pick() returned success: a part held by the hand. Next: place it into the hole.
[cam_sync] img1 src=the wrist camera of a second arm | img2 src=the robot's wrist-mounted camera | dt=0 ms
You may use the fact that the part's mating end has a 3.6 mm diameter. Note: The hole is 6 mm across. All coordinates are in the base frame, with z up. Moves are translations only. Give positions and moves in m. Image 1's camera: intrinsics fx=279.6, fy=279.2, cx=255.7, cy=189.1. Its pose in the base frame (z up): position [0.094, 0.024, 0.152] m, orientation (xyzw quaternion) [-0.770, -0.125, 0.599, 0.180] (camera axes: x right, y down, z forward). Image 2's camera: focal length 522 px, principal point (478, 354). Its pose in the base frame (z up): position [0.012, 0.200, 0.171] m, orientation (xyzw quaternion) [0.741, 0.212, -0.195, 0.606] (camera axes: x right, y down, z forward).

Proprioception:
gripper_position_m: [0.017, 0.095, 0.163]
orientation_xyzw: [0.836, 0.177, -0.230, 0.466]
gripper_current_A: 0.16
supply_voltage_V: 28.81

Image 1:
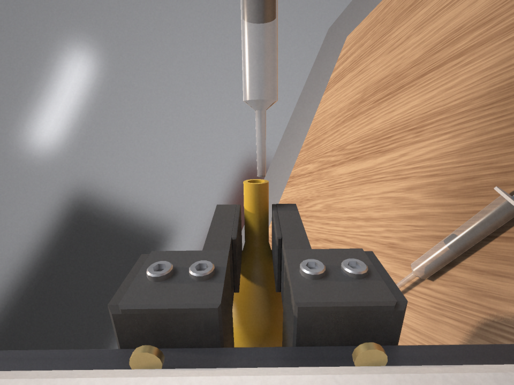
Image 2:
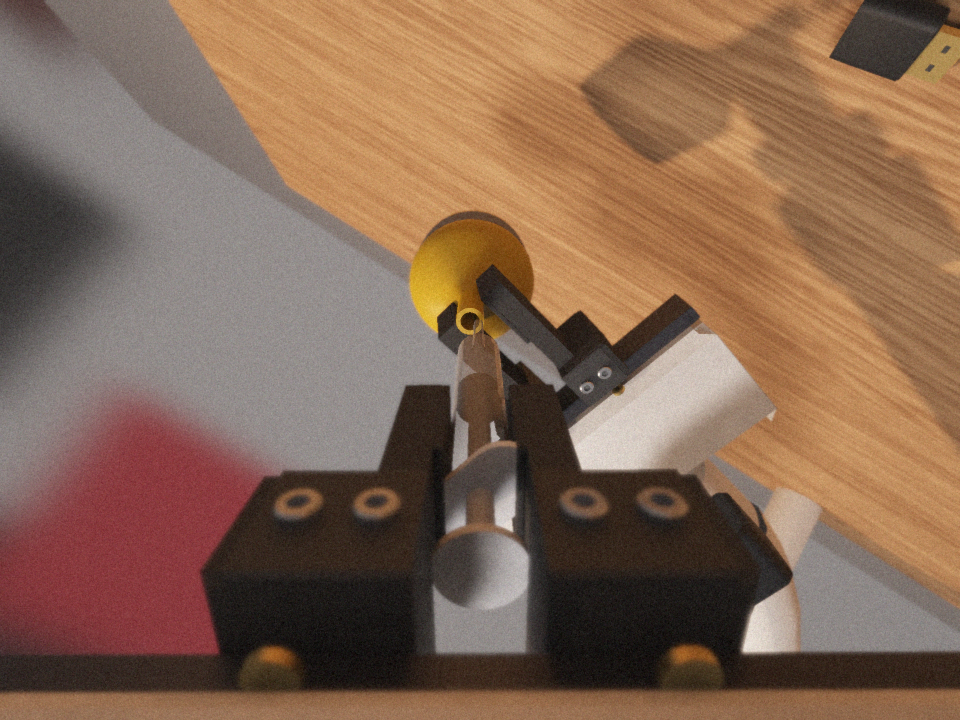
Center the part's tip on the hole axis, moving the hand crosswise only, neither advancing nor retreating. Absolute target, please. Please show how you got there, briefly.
Now at [0.017, 0.095, 0.163]
Move by [-0.002, 0.000, 0.001]
x: 0.017 - 0.002 = 0.015
y: 0.095 + 0.000 = 0.095
z: 0.163 + 0.001 = 0.164
=> [0.015, 0.095, 0.164]
